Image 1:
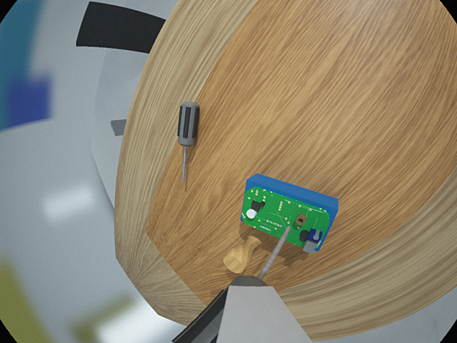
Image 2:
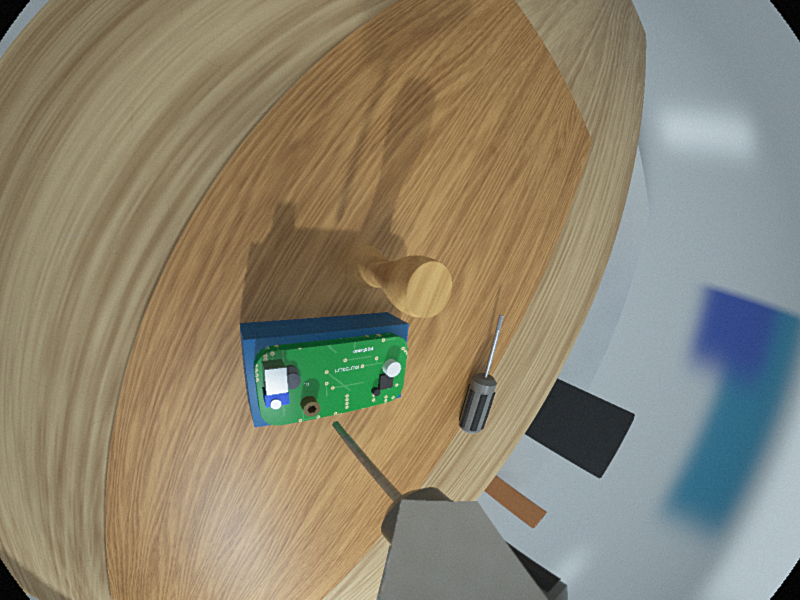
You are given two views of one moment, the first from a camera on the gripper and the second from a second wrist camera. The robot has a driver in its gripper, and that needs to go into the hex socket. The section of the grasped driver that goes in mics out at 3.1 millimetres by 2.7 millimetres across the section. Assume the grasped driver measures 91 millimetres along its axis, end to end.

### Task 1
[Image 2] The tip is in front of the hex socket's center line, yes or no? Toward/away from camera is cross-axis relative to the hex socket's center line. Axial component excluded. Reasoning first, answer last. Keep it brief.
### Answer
Image 2: tip at [335, 424], hex socket at [312, 409]
Image 1: tip at [288, 227], hex socket at [300, 220]
Let g be the gap along the axis, d the offset away from image 2's camera, and s the offset to the right in image 2
s ≈ 4.7 mm
In image 2 it looks 8.9 mm out along the axis: 0.62 g + 0.78 d - 0.02 s = 8.9
In image 1 it looks 6.5 mm out along the axis: 0.52 g - 0.76 d + 0.38 s = 6.5
Solving: g = 12.0 mm, d = 2.0 mm
Final answer: no

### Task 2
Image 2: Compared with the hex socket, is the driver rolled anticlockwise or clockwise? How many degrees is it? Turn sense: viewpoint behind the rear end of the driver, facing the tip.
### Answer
Can't tell exactly from this view: somewhere between 25 deg clockwise and 13 deg anticlockwise. I'd look again from closer, or from another side.

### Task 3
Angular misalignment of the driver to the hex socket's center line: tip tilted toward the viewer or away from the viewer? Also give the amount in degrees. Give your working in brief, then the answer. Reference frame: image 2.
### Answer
If it were straight, the driver would be seen about 43° from end-on
It's seen about 39° from end-on
Its rear end leans 43 - 39 = 4° toward the viewer, so its tip points away from the viewer
Final answer: 4 deg away

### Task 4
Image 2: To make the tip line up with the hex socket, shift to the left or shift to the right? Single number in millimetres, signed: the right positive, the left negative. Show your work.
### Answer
Tip at [335, 424], hex socket at [312, 409]
Gap along the axis ≈ 11.9 mm
Pushed straight in, it lands at [324, 406]
Its miss has a component of 11.7 px to the right
Scale that way ≈ 2.48 px/mm
Offset = 11.7 / 2.48 = 4.7 mm
Final answer: -4.7
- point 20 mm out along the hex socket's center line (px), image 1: [293, 237]
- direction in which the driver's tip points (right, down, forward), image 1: [0.56, -0.31, 0.77]
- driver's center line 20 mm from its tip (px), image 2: [360, 455]
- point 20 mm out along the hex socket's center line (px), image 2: [330, 440]
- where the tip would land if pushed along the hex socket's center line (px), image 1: [293, 218]

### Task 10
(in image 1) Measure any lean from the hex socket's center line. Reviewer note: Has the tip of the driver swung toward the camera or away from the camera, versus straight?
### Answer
The tip has swung 5° toward the camera.
